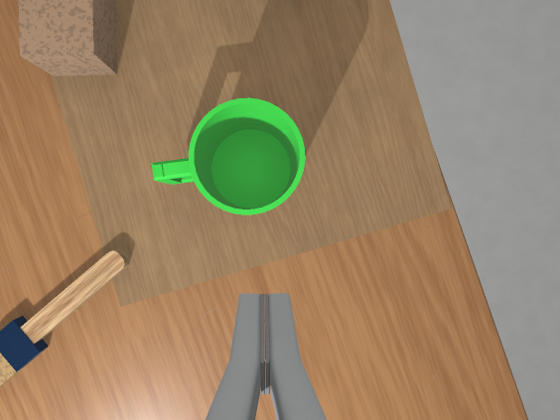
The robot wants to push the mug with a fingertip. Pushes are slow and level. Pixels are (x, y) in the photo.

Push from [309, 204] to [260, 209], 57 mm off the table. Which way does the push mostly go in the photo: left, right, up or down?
left

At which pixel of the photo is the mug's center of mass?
[241, 165]

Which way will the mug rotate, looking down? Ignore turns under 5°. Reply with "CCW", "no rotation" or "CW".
CW
